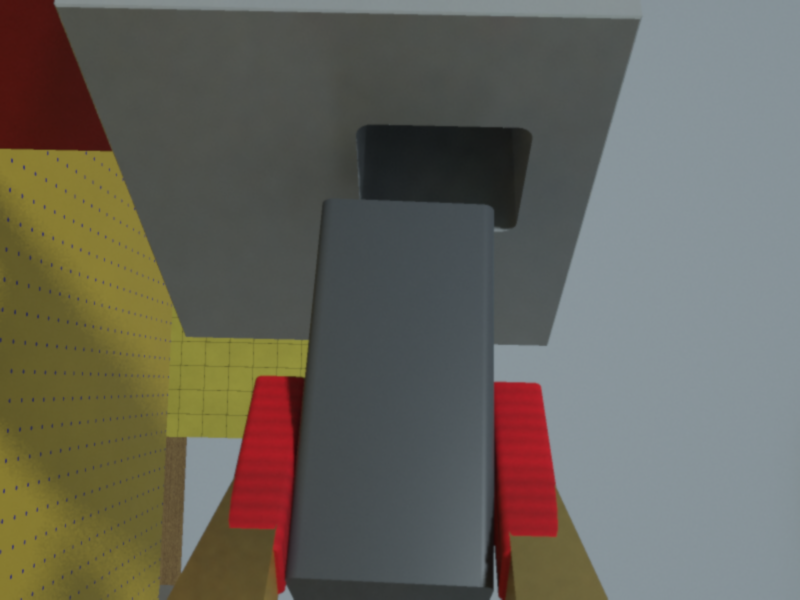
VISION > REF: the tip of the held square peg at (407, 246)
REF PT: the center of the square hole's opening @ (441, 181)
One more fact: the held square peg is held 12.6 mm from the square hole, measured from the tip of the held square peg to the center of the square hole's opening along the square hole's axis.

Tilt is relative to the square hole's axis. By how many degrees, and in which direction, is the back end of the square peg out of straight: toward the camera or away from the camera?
3°, away from the camera
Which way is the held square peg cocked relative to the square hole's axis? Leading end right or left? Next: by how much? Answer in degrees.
Right, 1°
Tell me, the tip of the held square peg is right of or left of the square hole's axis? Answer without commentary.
Left
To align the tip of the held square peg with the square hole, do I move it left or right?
Right
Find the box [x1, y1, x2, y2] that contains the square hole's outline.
[355, 123, 534, 231]
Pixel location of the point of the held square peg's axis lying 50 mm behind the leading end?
(392, 543)
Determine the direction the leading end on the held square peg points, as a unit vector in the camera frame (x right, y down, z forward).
[0.05, -0.88, 0.47]
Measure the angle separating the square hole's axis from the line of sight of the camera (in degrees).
52°
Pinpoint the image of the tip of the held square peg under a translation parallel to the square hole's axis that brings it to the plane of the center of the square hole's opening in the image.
(408, 187)
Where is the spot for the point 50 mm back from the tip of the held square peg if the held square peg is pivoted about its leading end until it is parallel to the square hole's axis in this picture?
(399, 539)
